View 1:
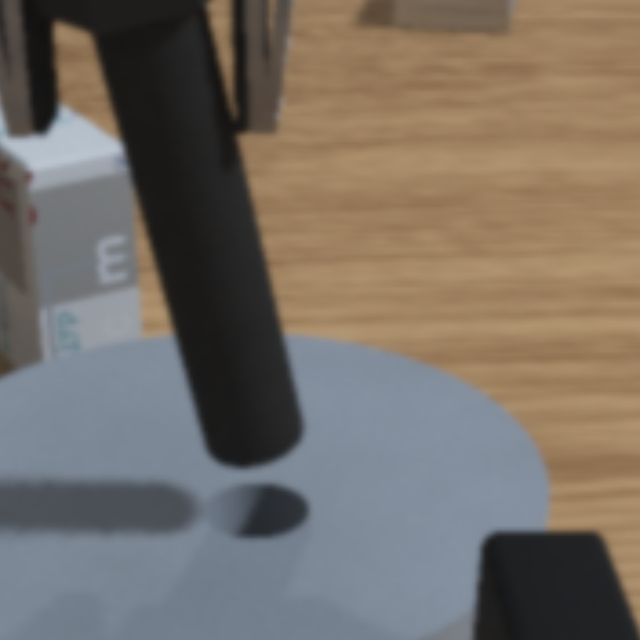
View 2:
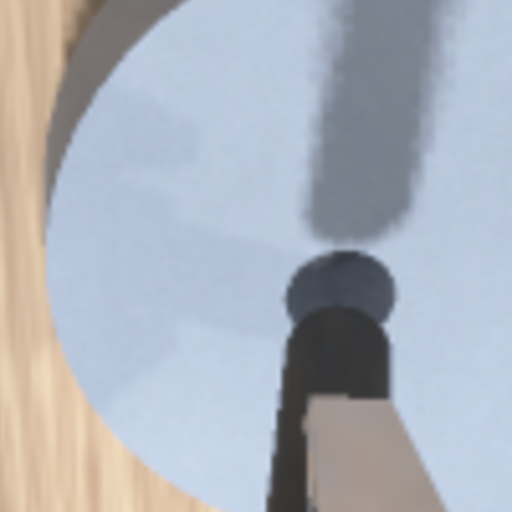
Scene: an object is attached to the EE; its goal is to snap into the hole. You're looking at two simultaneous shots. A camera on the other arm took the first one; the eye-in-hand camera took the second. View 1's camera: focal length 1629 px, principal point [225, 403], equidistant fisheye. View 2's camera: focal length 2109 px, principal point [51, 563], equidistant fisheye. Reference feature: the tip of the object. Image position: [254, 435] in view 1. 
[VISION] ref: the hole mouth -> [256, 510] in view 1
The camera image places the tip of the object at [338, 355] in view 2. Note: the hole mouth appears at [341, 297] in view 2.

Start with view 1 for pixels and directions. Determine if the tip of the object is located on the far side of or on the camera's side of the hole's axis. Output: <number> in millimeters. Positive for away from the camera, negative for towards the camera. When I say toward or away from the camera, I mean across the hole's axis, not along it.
-2
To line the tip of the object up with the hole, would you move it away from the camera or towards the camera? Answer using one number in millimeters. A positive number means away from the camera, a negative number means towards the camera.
2
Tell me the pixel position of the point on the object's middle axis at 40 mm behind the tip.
[170, 103]
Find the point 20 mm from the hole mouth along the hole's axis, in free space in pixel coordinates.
[251, 346]
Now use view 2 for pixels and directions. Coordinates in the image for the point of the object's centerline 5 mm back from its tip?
[337, 376]
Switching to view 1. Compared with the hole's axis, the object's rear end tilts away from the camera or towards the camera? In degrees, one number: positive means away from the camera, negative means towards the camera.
-9
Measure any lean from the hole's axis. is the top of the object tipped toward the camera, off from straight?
yes
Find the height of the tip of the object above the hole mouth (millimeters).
10 mm
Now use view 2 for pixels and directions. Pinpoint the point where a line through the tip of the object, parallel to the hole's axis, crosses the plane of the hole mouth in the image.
[326, 298]
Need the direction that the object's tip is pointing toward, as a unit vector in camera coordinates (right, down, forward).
[0.15, -0.51, 0.85]
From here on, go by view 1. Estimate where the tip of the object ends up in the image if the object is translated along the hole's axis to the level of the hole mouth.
[256, 517]
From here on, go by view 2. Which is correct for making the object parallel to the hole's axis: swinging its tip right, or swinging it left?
left
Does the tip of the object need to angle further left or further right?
Further left
